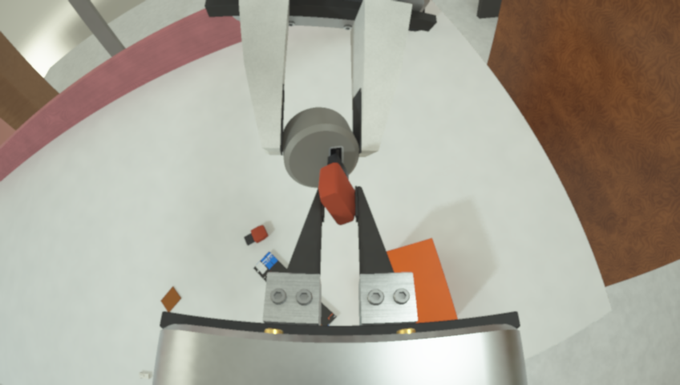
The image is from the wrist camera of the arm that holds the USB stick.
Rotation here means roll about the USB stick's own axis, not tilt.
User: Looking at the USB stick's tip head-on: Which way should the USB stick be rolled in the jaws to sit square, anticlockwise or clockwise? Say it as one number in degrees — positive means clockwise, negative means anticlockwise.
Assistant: -27
